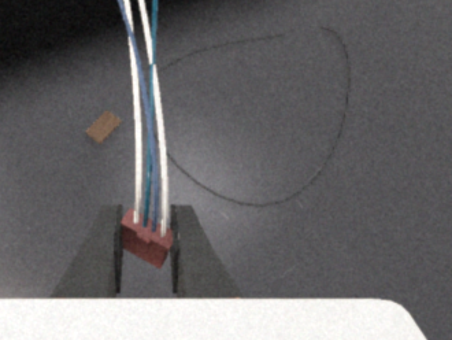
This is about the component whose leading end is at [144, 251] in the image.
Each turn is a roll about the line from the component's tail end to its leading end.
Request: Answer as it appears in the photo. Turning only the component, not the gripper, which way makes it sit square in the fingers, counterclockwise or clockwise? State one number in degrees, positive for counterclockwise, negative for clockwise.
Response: 29
